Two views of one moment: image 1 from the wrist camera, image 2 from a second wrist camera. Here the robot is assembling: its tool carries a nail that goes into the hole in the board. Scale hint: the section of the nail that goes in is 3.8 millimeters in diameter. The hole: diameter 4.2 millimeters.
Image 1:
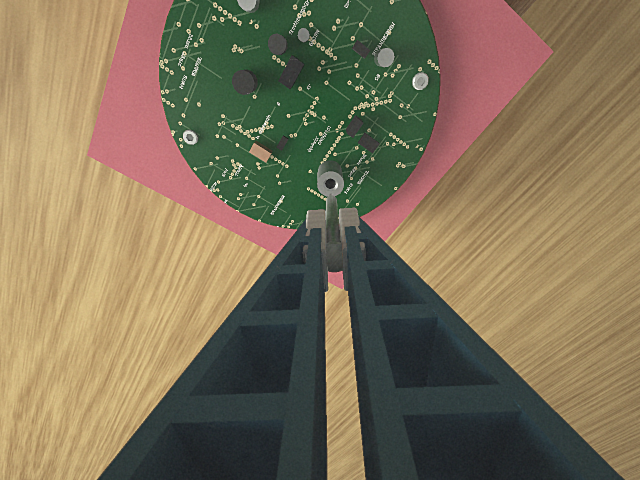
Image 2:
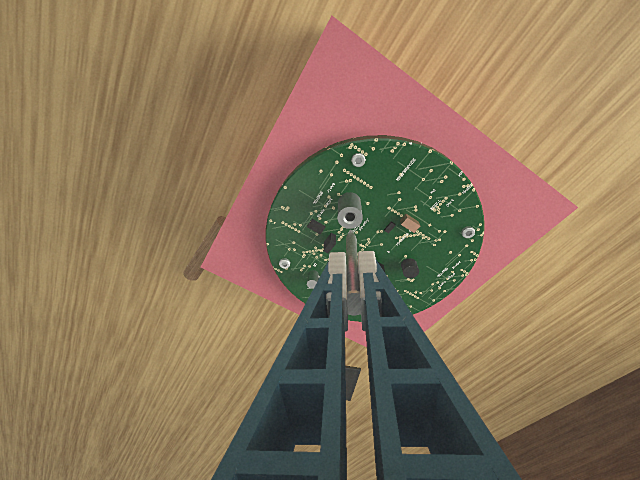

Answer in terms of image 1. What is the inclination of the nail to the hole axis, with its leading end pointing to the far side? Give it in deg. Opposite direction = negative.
0
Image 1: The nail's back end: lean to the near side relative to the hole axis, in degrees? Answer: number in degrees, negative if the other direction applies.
0
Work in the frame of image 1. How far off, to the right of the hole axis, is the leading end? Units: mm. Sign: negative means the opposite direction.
0
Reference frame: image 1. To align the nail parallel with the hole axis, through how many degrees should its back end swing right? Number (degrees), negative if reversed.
0
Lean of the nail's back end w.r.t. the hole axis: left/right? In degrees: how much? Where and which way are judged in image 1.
0 degrees
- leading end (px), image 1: (331, 194)
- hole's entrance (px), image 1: (330, 184)
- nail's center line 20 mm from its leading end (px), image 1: (332, 219)
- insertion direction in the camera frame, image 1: [0.00, -0.50, 0.86]
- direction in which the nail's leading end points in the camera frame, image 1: [0.00, -0.51, 0.86]
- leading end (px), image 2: (350, 230)
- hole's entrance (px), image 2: (350, 218)
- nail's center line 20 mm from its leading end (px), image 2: (352, 260)
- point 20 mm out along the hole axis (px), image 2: (351, 244)
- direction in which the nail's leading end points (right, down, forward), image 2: [0.05, -0.52, 0.85]
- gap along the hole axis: 10 mm
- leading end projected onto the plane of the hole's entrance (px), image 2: (350, 218)
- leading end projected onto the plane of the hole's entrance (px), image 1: (330, 184)
